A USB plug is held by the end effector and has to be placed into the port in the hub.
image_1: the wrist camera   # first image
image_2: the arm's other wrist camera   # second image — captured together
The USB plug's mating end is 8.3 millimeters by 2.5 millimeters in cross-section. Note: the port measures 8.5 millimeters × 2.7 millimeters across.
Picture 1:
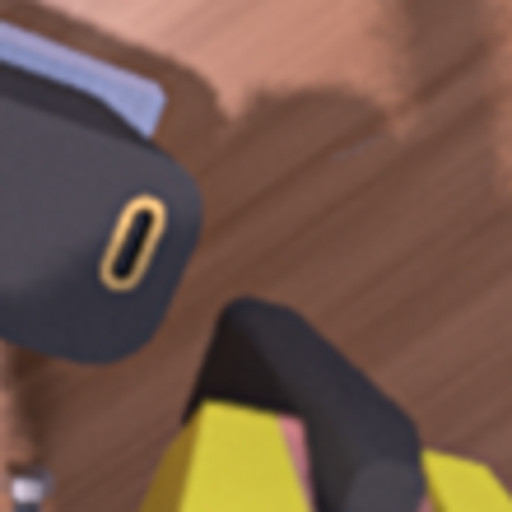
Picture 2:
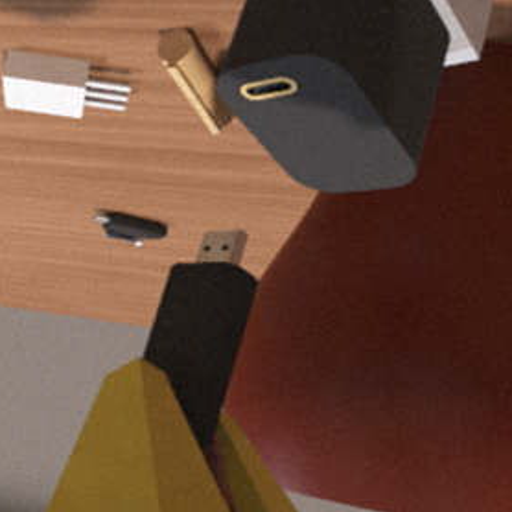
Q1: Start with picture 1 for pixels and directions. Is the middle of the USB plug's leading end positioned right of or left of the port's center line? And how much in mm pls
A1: Left, 0.7 mm
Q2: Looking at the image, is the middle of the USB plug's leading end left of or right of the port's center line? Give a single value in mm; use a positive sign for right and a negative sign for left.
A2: -0.7
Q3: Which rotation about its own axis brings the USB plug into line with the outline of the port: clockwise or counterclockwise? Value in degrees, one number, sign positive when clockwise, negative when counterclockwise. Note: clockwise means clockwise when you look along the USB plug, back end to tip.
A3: 4
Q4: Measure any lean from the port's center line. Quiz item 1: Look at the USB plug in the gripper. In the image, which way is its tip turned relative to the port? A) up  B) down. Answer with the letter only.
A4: B
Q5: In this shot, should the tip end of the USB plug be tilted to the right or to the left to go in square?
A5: It should be tilted to the left.
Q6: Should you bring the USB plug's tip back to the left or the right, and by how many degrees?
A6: The left, 3°
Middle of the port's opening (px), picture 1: (132, 243)
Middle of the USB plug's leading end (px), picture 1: (217, 349)
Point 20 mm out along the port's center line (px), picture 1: (194, 309)
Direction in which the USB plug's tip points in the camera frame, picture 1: [-0.12, -0.26, 0.96]
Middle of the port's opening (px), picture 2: (268, 88)
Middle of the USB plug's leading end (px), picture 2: (226, 233)
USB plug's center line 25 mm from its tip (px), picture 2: (182, 375)
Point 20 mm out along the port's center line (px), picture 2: (236, 186)
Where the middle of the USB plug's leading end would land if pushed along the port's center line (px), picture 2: (273, 89)
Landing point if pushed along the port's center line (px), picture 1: (126, 248)
